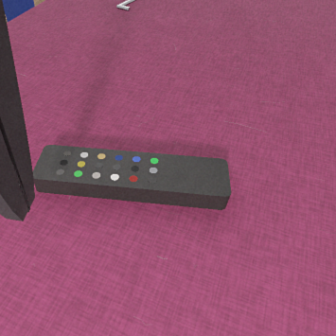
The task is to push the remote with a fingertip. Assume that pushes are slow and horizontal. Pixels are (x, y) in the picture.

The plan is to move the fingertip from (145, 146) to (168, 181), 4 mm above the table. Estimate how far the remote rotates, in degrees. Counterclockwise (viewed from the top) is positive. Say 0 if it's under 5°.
-22
